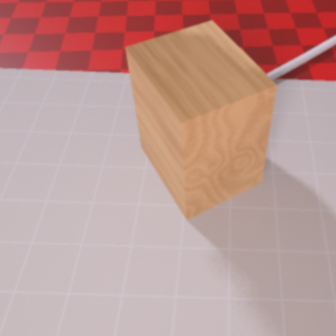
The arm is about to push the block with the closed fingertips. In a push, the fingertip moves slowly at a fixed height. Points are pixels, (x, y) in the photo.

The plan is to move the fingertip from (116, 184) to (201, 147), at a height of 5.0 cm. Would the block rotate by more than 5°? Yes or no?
Yes
